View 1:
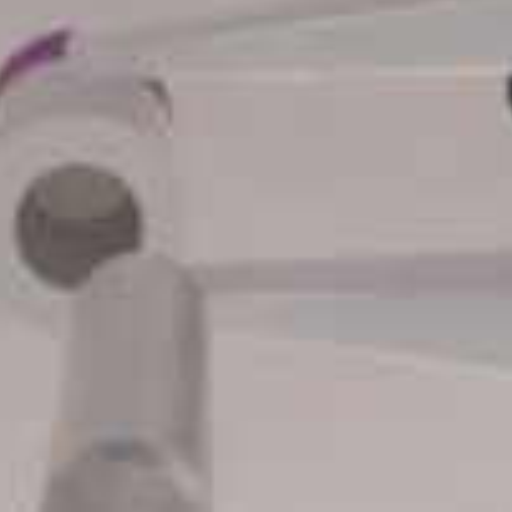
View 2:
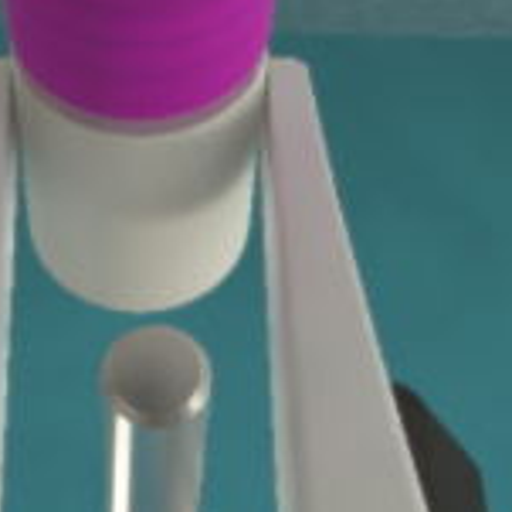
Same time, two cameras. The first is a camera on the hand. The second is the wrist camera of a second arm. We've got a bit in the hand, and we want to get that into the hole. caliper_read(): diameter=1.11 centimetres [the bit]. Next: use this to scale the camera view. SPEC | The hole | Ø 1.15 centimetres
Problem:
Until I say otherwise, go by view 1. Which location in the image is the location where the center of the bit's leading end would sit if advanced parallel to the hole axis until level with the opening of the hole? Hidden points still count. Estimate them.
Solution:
(135, 246)
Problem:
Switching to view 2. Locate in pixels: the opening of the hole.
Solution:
(139, 213)
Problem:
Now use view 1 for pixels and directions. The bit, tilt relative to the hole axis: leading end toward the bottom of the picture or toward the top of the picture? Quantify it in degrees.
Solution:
0°
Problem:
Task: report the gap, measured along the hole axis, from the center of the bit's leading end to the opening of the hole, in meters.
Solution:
0.0216 m
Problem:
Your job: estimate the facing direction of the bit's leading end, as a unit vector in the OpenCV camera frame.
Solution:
[0.03, -0.46, 0.89]
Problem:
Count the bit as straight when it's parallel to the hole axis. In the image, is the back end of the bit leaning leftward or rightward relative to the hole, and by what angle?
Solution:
Leftward, 3°
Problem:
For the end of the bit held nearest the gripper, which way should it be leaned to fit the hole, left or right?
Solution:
right
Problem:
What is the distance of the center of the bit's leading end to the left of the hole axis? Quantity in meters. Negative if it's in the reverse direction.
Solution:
-0.0050
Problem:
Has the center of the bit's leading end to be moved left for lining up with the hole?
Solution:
Yes
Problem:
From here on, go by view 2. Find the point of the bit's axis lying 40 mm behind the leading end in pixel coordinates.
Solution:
(152, 503)
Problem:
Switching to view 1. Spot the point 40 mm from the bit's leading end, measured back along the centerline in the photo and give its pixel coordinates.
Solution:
(127, 496)
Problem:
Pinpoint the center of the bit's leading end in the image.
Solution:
(142, 316)
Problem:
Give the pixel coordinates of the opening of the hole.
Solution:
(78, 228)
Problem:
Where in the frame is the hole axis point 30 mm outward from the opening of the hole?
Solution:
(79, 329)
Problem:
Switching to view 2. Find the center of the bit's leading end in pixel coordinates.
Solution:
(155, 371)
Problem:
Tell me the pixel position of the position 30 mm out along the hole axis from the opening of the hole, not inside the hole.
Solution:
(139, 364)
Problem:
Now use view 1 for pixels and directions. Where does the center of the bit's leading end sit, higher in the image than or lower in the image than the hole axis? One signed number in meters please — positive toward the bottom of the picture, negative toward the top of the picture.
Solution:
0.0016
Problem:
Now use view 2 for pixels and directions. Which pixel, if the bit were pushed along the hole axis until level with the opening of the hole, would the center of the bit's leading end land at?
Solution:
(158, 262)
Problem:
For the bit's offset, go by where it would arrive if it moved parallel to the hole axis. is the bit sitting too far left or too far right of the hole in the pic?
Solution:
too far right
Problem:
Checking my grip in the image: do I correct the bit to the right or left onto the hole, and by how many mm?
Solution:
Left, 1.7 mm
